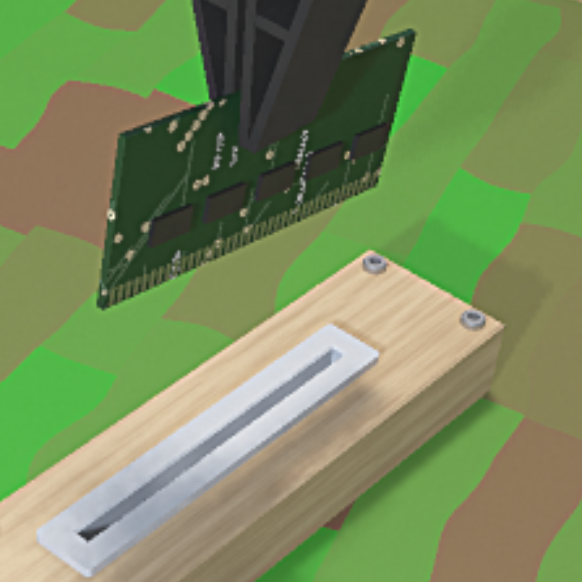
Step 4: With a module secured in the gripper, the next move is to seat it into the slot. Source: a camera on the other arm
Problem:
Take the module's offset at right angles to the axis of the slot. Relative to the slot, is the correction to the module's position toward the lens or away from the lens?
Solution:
Toward the lens

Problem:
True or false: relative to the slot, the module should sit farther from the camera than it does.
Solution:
False

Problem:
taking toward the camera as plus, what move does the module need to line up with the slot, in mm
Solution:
+6 mm

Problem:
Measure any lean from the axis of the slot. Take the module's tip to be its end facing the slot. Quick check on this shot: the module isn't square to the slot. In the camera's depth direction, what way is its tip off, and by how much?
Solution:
Toward the camera, 5°

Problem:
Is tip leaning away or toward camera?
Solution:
toward

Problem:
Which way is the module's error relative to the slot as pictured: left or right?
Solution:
Right

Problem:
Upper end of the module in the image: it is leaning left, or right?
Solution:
right

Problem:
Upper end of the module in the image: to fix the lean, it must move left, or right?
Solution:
left
